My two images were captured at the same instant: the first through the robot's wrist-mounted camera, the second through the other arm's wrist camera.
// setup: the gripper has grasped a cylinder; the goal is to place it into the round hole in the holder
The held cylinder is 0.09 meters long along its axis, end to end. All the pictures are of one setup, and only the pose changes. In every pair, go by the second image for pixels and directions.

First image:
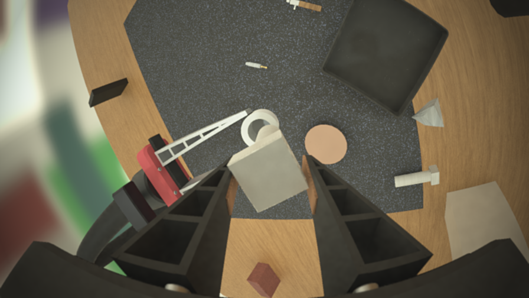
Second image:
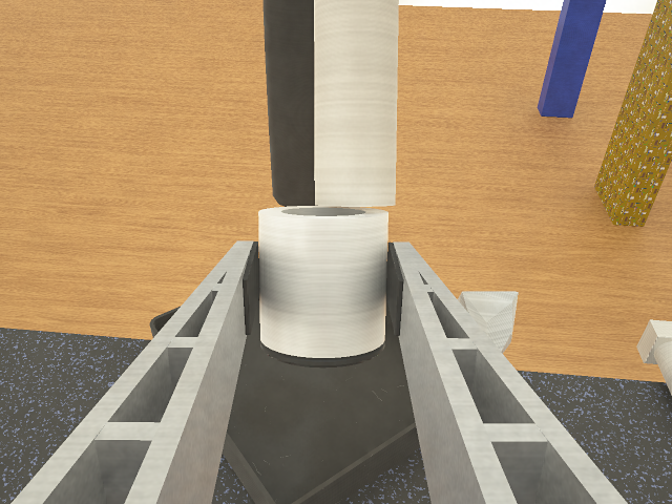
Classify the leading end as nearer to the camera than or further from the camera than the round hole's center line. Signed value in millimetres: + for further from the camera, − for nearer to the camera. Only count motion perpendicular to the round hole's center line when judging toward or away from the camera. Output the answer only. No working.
5.4

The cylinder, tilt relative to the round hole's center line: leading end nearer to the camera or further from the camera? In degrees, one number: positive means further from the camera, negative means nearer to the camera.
-2
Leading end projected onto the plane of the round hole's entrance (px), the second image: [354, 209]
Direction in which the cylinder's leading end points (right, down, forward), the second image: [0.00, 0.99, 0.15]
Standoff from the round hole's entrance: 1.3 mm

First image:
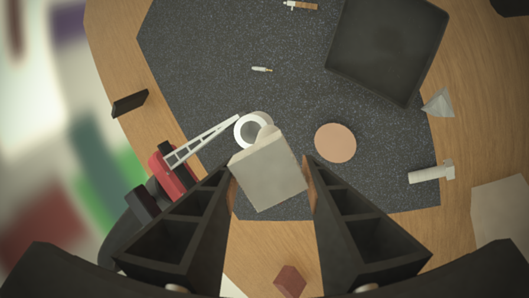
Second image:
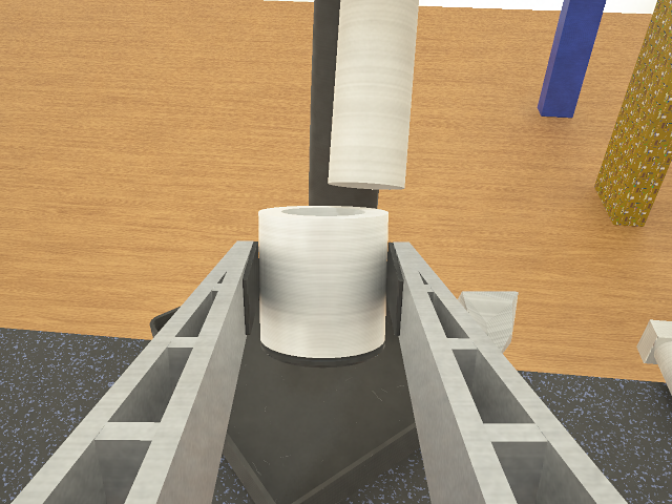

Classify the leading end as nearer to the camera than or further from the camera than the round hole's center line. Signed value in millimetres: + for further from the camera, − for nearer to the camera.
13.7

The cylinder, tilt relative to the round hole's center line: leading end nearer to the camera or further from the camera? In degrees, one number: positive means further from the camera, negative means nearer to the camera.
-8
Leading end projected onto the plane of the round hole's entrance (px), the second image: [365, 207]
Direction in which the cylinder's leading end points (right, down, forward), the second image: [-0.07, 1.00, 0.06]
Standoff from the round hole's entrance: 5.7 mm

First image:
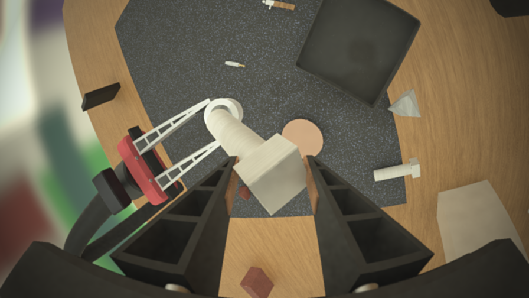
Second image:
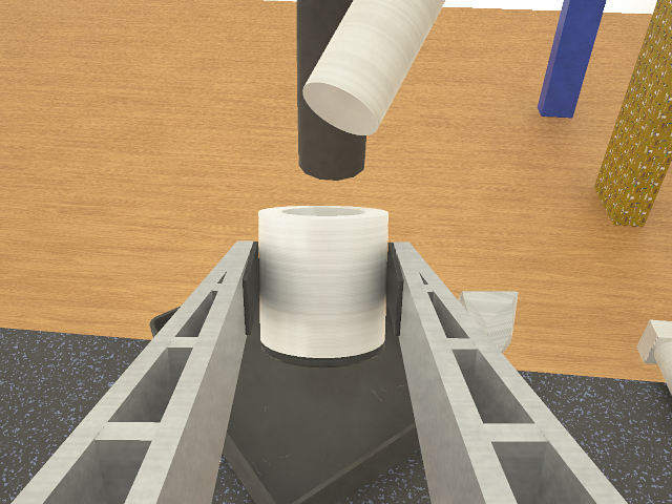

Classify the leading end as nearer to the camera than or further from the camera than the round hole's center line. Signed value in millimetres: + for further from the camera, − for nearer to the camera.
2.8

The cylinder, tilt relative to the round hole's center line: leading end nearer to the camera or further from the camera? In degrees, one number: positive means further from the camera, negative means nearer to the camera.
-23
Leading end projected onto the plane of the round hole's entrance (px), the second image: [338, 210]
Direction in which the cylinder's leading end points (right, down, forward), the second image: [-0.46, 0.87, -0.19]
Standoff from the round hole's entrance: 25.1 mm

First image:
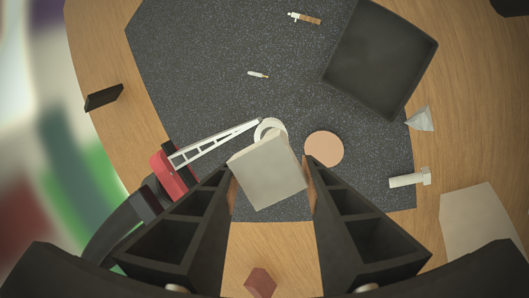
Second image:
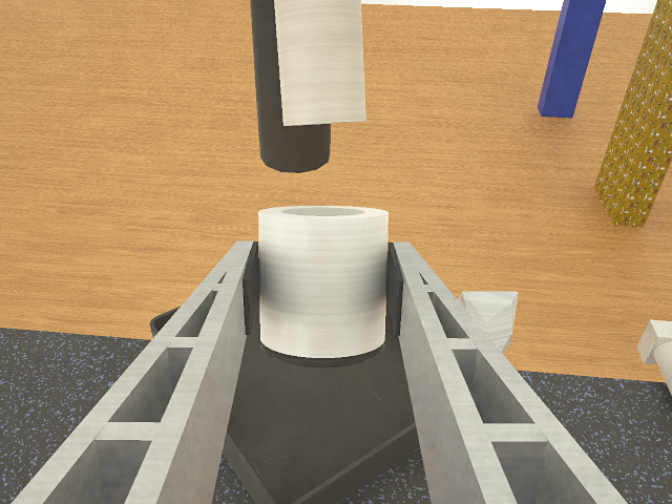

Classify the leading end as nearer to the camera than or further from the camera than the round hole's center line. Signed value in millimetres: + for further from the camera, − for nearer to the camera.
4.8

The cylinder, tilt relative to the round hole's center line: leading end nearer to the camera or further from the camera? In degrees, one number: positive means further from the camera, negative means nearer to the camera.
2
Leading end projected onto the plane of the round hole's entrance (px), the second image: [324, 209]
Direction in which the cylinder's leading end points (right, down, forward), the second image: [0.06, 0.97, 0.23]
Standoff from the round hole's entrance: 21.9 mm

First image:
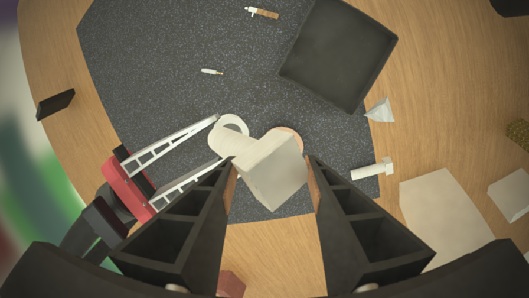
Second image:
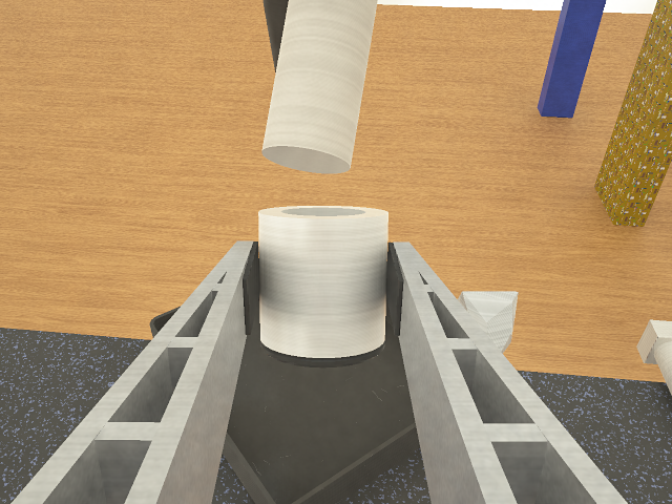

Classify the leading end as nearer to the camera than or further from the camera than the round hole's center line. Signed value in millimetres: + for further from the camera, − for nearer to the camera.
-8.3

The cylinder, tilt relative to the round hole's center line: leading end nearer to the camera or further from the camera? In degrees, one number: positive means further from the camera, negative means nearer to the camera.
-16
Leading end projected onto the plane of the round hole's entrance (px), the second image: [306, 214]
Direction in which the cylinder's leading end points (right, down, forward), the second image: [-0.16, 0.98, -0.09]
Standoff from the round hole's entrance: 12.7 mm
